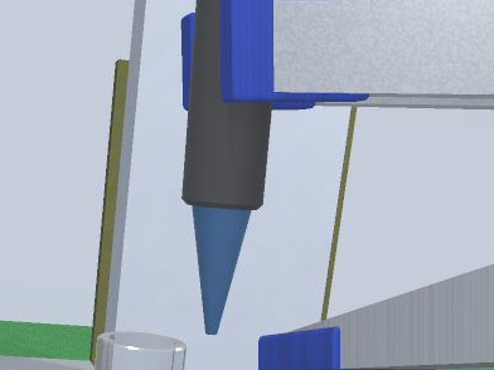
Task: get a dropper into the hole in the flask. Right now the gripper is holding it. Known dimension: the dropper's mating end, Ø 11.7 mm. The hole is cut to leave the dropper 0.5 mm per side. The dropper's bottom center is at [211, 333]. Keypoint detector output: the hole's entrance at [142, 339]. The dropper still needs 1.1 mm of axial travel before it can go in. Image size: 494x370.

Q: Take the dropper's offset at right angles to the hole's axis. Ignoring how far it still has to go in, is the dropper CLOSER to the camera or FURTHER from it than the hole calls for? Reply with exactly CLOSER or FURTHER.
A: FURTHER

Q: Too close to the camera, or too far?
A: Too far.

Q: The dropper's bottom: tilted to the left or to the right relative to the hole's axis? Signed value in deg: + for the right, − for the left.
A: 1.9
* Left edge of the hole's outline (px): [109, 336]
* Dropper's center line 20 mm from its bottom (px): [219, 233]
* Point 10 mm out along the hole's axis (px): [147, 288]
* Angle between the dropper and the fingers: 84.8°
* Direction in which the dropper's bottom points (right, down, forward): [-0.08, 0.97, 0.24]
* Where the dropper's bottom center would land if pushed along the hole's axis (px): [210, 339]
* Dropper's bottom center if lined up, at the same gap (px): [142, 334]
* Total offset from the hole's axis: 16 mm
